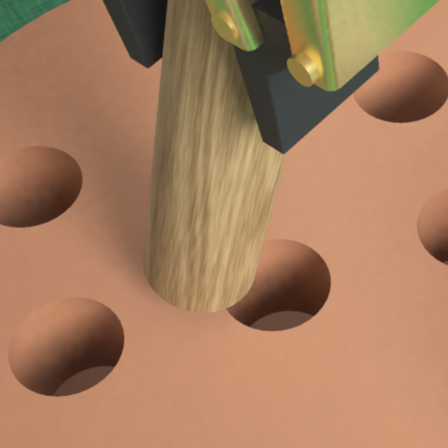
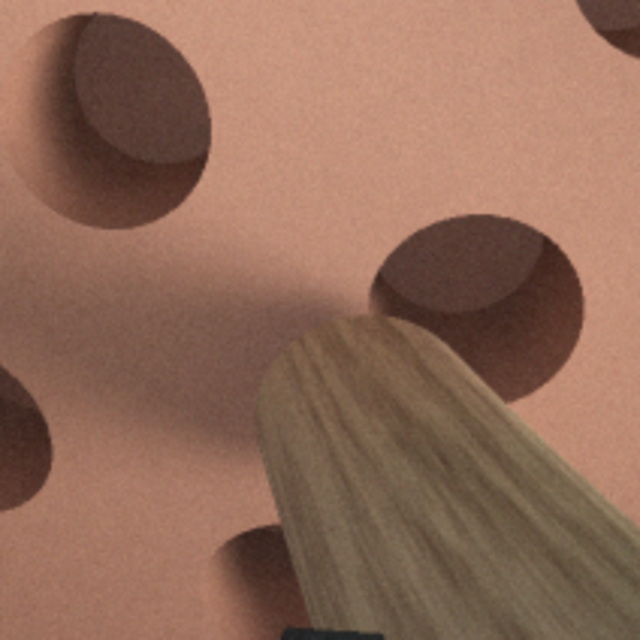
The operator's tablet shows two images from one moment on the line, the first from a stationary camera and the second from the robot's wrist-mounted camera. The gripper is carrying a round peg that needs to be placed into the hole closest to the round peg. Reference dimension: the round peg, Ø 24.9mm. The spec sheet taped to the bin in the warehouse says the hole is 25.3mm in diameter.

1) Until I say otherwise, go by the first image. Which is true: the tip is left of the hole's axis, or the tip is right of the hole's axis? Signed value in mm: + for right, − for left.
-15.5
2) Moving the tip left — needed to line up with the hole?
No
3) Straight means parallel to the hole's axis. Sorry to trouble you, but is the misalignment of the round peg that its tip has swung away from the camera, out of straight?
Yes
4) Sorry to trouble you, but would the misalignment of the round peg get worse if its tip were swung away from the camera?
Yes
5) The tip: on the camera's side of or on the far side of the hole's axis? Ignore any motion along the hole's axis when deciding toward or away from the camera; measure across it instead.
Far side
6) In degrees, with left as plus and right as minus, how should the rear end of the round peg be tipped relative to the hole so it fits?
+13°
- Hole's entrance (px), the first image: (275, 283)
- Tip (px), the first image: (200, 264)
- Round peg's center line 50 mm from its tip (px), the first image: (225, 121)
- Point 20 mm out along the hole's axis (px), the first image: (266, 231)
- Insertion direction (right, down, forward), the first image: [0.01, 0.55, 0.83]
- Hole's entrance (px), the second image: (476, 315)
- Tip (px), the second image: (366, 417)
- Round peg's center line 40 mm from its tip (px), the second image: (467, 580)
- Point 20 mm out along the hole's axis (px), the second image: (494, 391)
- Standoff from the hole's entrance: 6.3 mm
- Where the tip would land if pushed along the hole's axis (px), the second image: (366, 393)
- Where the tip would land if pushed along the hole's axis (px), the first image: (204, 279)
